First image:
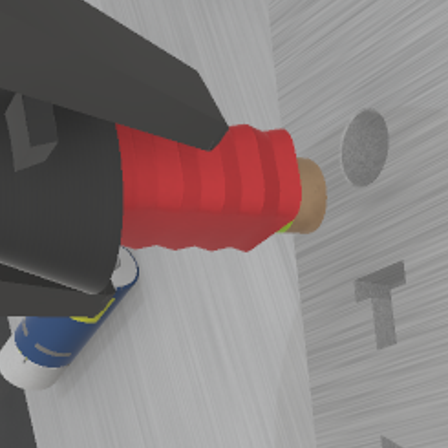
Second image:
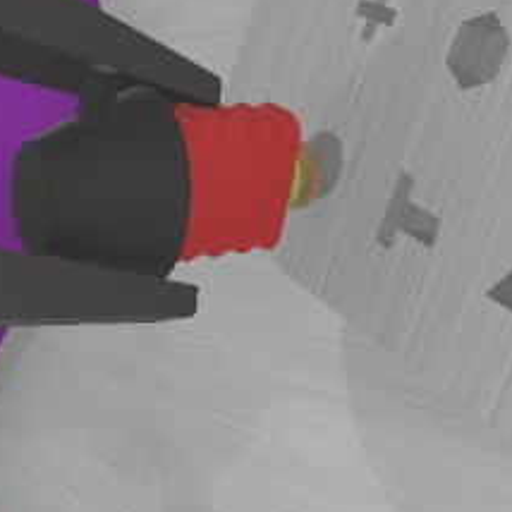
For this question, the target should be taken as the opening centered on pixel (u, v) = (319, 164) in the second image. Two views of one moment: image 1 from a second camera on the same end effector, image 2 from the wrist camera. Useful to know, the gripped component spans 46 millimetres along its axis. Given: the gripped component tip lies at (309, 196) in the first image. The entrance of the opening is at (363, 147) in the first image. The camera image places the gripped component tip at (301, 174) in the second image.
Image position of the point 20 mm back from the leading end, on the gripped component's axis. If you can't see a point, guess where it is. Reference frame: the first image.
(163, 186)
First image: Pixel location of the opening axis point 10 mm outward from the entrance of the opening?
(306, 132)
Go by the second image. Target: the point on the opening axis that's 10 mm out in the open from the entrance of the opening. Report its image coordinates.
(273, 156)
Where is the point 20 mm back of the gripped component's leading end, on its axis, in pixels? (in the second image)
(194, 181)
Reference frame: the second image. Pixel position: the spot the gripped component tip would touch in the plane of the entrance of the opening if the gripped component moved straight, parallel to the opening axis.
(354, 182)
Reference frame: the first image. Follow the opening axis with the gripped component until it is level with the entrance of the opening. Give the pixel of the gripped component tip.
(372, 210)
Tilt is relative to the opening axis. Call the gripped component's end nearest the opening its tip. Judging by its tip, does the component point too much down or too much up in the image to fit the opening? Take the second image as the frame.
up
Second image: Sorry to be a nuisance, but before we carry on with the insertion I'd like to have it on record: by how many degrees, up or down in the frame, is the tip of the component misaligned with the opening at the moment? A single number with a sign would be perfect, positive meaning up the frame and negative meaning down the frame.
+9°
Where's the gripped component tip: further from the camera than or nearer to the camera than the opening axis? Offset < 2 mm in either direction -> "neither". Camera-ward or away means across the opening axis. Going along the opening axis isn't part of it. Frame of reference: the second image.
nearer
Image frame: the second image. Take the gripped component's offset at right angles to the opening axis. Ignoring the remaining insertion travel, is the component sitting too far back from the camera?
No.
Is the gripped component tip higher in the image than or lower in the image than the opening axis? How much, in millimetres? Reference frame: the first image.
8.8 mm lower
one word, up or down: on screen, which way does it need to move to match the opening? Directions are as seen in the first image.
up
